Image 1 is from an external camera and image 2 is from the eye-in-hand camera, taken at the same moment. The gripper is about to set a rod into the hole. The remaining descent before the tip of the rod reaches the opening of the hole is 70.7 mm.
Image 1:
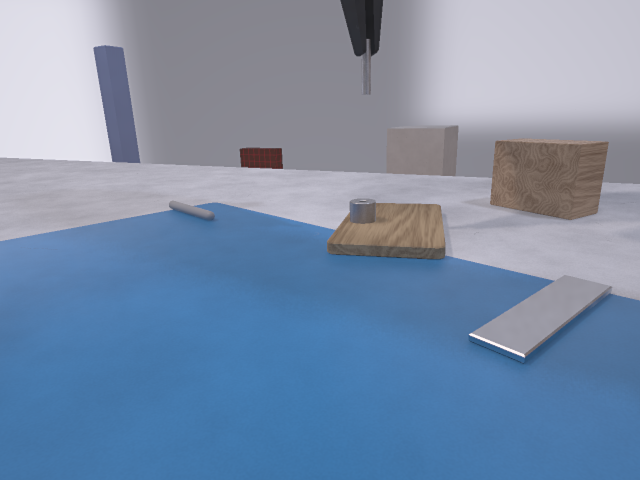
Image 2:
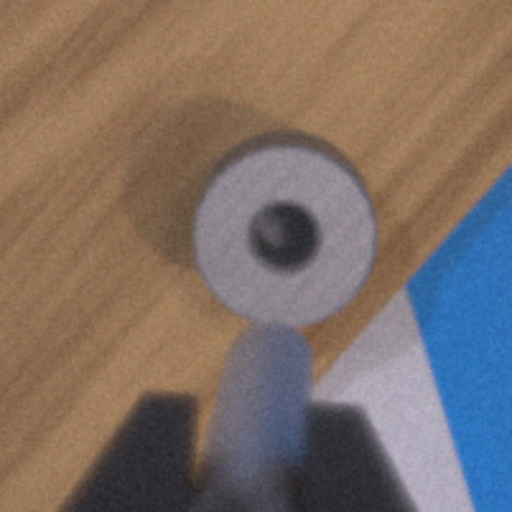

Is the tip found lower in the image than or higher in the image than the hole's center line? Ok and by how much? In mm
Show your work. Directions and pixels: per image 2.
Tip at (270, 363), hole at (284, 237)
Gap along the axis ≈ 70.7 mm
Pushed straight in, it lands at (275, 210)
Its miss has a component of 27.5 px up in the image
Scale that way ≈ 9.89 px/mm
Offset = 27.5 / 9.89 = 2.8 mm
=> 2.8 mm higher
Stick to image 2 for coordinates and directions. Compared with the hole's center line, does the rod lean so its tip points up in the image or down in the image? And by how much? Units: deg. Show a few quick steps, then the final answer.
Tip at (270, 363)
20 mm back along its center line: (254, 456)
If it were straight, that would be at (267, 438)
The difference has a component of 17.6 px down in the image
At about 16.91 px/mm, that's 17.6 / 16.91 = 1.0 mm
Its tail end leans asin(1.0 / 20) = 3° that way, so its tip points up in the image
=> 3 degrees up
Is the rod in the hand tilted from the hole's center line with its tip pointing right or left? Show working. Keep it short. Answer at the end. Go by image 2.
Tip at (270, 363)
20 mm back along its center line: (254, 456)
If it were straight, that would be at (267, 438)
The difference has a component of 13.5 px left
At about 17.22 px/mm, that's 13.5 / 17.22 = 0.8 mm
Its tail end leans asin(0.8 / 20) = 2° that way, so its tip points right
=> Right
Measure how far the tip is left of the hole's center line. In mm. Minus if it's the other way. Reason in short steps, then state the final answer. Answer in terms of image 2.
Tip at (270, 363), hole at (284, 237)
Gap along the axis ≈ 70.7 mm
Pushed straight in, it lands at (275, 210)
Its miss has a component of 9.0 px left
Scale that way ≈ 10.01 px/mm
Offset = 9.0 / 10.01 = 0.9 mm
=> +0.9
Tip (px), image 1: (366, 94)
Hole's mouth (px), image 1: (362, 200)
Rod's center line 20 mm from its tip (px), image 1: (366, 61)
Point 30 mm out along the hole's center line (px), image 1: (362, 157)
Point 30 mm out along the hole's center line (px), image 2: (284, 292)
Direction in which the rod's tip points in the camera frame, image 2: [0.02, -0.11, 0.99]
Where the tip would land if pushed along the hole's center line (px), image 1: (366, 201)
